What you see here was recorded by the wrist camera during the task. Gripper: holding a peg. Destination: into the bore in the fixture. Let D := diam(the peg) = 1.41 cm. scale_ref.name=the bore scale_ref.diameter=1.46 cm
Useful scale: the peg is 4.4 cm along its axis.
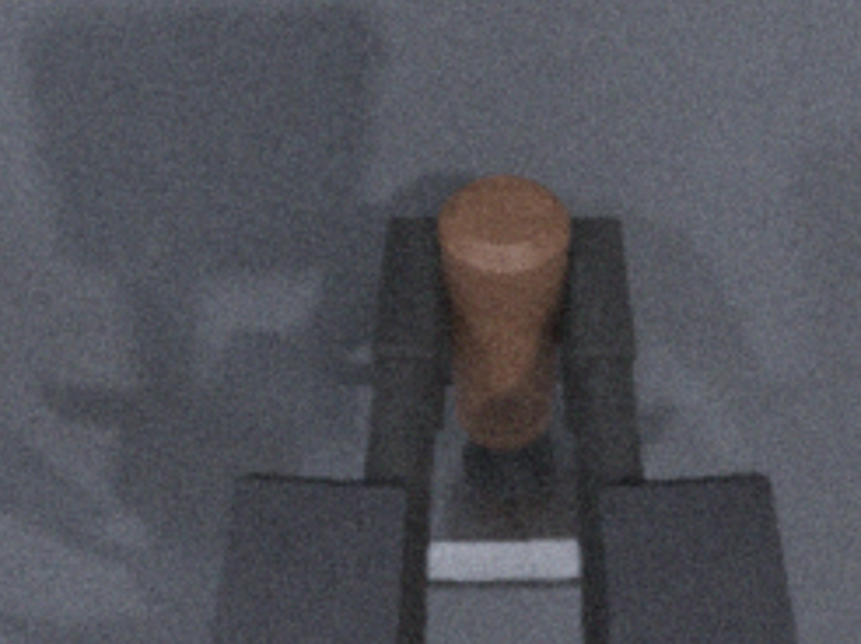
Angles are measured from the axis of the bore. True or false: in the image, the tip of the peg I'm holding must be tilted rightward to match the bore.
True
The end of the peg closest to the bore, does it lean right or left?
It leans left.
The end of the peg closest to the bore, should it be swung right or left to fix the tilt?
It should be swung right.
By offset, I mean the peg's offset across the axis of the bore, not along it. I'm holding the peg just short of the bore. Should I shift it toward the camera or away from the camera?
I should shift it toward the camera.
